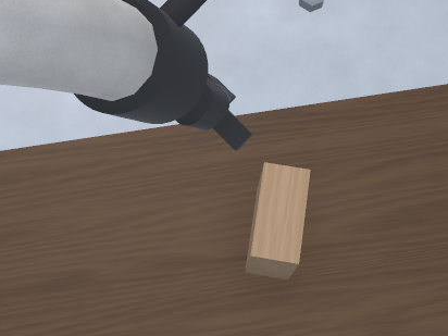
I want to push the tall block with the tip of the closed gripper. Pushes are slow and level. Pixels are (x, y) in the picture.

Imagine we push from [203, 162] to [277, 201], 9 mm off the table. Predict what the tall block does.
It slides, and turns clockwise by about 30° (seen from above).
